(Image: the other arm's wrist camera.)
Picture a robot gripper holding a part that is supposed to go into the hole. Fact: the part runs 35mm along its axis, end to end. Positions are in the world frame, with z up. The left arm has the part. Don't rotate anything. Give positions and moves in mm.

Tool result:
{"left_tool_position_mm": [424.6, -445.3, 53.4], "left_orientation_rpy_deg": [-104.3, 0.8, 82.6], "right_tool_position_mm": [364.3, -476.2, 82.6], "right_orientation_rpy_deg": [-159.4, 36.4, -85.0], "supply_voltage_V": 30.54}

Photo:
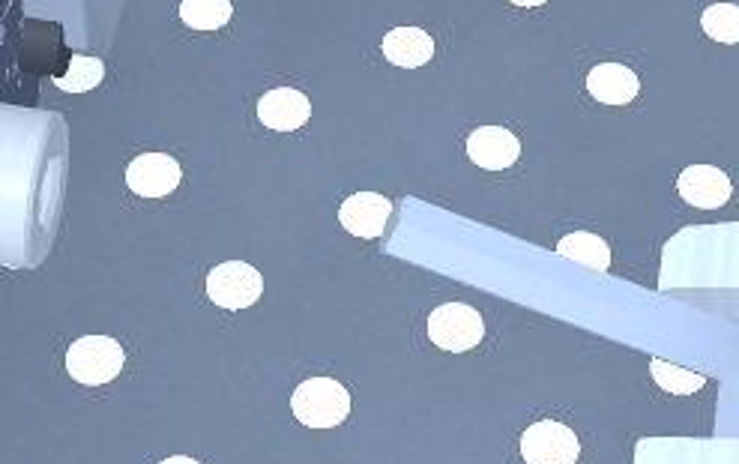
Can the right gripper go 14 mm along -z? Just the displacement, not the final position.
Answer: [0.0, 0.0, -14.0]
